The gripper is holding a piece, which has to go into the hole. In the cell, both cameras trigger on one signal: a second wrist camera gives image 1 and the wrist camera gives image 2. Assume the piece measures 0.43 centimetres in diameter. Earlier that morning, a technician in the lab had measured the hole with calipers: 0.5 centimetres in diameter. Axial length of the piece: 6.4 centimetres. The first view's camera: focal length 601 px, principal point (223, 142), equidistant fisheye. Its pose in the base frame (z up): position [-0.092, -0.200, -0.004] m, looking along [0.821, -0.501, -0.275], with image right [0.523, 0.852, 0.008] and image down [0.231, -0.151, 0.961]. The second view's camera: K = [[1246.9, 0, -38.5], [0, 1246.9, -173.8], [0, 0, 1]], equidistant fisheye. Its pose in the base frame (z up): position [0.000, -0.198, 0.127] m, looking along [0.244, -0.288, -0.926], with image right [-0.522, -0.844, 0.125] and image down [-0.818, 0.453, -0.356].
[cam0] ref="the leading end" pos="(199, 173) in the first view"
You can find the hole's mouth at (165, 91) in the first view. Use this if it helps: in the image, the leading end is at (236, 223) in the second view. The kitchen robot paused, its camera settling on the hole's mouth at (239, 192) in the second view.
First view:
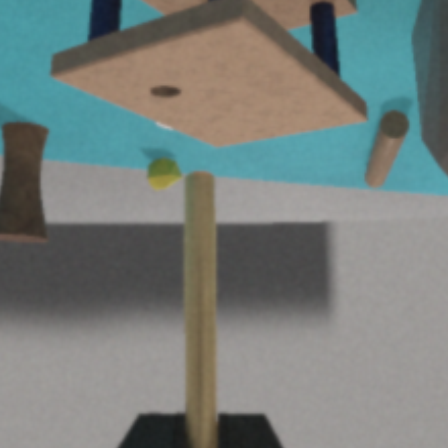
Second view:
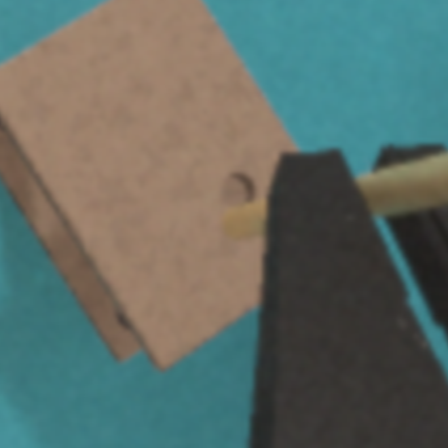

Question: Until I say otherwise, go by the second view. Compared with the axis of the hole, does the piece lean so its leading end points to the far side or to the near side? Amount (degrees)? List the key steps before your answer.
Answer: Leading end at (236, 223)
50 mm back along its center line: (422, 184)
If it were straight, that would be at (423, 186)
The difference has a component of 0.8 px to the near side
At about 9.94 px/mm, that's 0.8 / 9.94 = 0.1 mm
Its back end leans asin(0.1 / 50) = 0° that way
Final answer: 0°
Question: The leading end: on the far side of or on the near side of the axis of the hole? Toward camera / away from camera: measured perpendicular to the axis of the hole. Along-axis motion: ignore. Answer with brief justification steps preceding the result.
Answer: The second view: leading end at (236, 223), hole at (239, 192)
The first view: leading end at (199, 173), hole at (165, 91)
Let g be the gap along the axis, d the offset away from the second view's camera, and s the offset downward in the second view
s ≈ 4.0 mm
In the second view it looks -1.2 mm out along the axis: 0.34 g + 0.94 d - 0.03 s = -1.2
In the first view it looks 11.4 mm out along the axis: 0.94 g + 0.09 d - 0.34 s = 11.4
Solving: g = 14.2 mm, d = -6.3 mm
Final answer: near side
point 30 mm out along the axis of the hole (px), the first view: (162, 286)
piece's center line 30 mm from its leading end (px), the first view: (201, 387)
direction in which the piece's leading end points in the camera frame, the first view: [-0.01, -0.96, 0.27]
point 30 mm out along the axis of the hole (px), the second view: (326, 169)
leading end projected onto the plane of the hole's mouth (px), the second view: (201, 229)
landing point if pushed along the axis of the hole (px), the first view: (200, 79)
